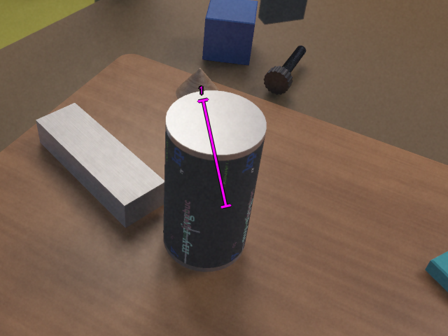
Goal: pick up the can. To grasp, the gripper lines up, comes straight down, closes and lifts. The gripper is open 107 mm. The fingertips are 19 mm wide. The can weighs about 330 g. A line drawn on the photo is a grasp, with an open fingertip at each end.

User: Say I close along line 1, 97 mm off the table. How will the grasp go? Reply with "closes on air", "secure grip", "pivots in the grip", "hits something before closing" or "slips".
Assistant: secure grip
